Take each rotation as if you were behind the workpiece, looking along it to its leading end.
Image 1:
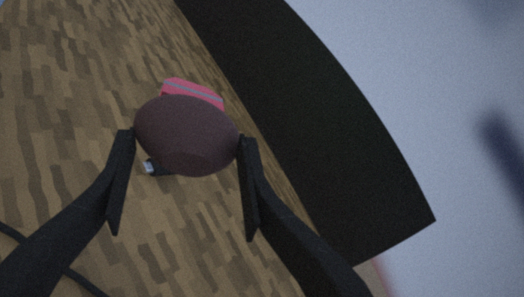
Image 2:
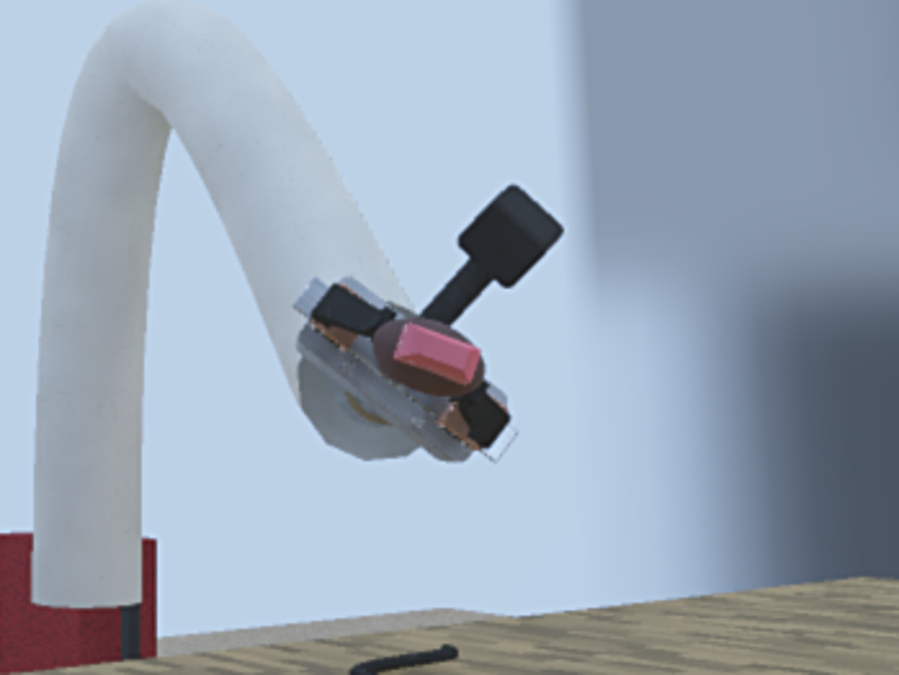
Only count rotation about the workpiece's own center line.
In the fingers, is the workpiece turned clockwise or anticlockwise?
clockwise
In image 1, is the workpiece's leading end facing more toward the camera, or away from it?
away
